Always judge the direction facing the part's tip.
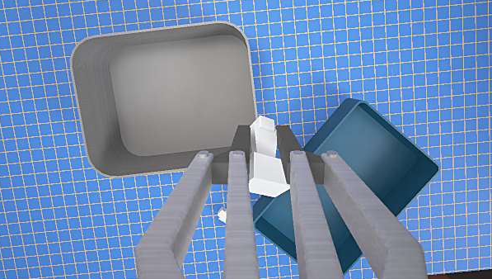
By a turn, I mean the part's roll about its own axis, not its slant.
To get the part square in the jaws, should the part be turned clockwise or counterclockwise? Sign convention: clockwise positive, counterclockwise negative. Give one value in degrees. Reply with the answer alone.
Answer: 29
